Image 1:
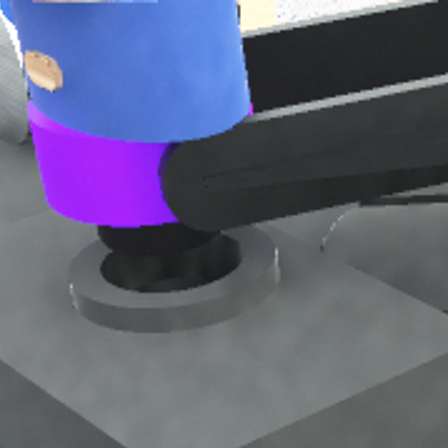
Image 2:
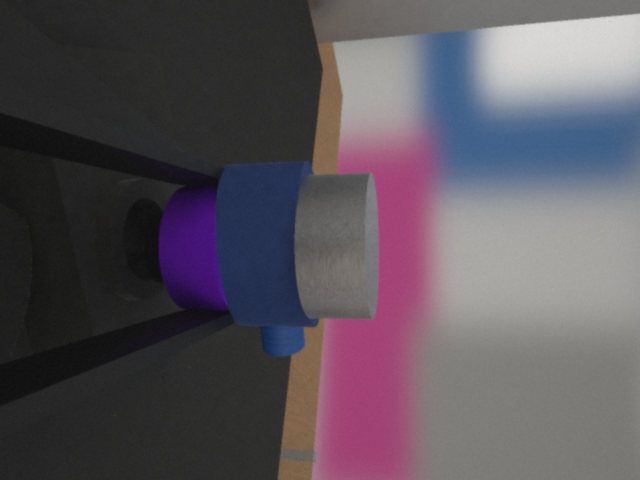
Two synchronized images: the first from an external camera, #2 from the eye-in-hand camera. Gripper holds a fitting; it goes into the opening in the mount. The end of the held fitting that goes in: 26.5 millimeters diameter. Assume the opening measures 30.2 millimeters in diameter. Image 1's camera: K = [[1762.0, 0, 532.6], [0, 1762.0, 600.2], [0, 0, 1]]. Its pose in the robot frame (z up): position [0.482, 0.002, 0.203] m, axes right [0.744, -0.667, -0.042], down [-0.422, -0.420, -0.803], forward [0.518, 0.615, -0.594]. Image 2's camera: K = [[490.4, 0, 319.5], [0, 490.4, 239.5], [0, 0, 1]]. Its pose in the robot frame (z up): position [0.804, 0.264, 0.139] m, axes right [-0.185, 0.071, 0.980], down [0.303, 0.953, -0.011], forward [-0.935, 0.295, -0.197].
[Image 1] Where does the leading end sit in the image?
(162,230)
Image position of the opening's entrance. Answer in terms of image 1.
(172,260)
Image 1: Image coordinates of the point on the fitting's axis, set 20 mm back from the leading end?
(146,139)
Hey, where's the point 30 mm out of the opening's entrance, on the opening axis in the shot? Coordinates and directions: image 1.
(148,123)
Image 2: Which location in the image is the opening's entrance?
(147,239)
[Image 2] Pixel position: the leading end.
(162,247)
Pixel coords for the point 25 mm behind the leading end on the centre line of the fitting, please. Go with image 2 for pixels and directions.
(227,247)
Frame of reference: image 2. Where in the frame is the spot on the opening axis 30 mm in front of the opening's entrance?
(225,238)
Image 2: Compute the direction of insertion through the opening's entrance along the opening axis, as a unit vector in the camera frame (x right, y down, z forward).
[-0.98, 0.01, 0.20]
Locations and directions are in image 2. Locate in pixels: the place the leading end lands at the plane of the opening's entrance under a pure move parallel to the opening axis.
(148,247)
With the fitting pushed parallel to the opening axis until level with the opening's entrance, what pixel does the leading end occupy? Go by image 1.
(167,255)
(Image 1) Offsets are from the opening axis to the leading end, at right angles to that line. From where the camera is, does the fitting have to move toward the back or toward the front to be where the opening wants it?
front
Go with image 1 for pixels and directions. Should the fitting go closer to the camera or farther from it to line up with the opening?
Closer
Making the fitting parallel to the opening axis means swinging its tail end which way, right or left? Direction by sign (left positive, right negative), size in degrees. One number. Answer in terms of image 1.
0
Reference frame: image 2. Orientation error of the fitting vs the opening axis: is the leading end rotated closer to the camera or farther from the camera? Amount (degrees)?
0 degrees
